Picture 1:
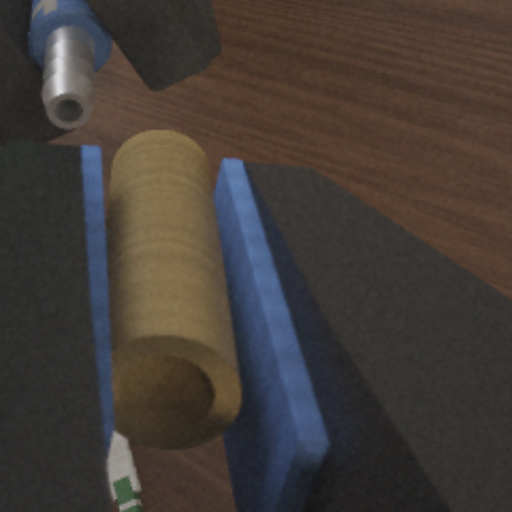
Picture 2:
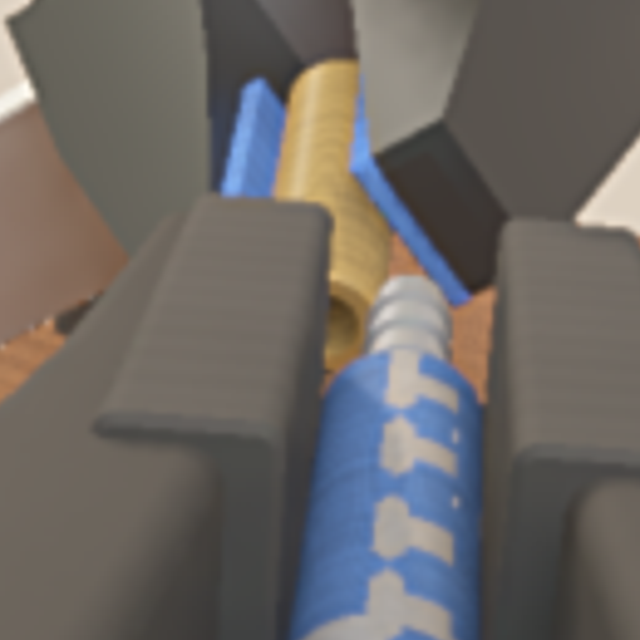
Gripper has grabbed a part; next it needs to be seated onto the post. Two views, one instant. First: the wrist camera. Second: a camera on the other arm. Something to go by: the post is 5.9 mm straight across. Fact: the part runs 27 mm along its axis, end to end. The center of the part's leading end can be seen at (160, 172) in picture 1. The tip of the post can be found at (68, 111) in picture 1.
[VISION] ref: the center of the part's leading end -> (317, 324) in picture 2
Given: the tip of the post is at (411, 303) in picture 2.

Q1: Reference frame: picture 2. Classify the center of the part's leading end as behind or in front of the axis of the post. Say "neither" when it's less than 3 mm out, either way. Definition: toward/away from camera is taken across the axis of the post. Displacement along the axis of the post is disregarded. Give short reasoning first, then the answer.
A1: Picture 2: leading end at (317, 324), post at (411, 303)
Picture 1: leading end at (160, 172), post at (68, 111)
Let g be the gap along the axis, d the offset away from picture 2's camera, and s the offset to the right in picture 2
s ≈ -6.3 mm
In picture 2 it looks -2.0 mm out along the axis: 0.52 g - 0.85 d - 0.04 s = -2.0
In picture 1 it looks 5.7 mm out along the axis: 0.58 g + 0.68 d + 0.45 s = 5.7
Solving: g = 6.8 mm, d = 6.8 mm
=> behind
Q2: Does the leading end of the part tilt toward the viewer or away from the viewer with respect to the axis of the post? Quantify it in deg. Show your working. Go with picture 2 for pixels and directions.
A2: Leading end at (317, 324)
20 mm back along its center line: (340, 158)
If it were straight, that would be at (337, 193)
The difference has a component of 36.4 px toward the viewer
At about 10.95 px/mm, that's 36.4 / 10.95 = 3.3 mm
Its rear end leans asin(3.3 / 20) = 9° that way, so its leading end points away from the viewer
=> away, 9°
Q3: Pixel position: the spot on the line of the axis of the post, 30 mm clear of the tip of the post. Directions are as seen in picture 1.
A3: (63, 365)
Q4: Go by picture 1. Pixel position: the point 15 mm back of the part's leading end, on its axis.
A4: (163, 273)
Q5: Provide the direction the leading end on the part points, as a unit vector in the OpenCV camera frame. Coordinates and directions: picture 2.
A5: [-0.02, 0.65, -0.76]
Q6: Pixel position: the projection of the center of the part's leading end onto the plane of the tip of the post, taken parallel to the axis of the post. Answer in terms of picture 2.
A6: (308, 376)
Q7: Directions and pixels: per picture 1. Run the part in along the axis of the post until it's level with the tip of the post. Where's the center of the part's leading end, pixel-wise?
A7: (154, 129)
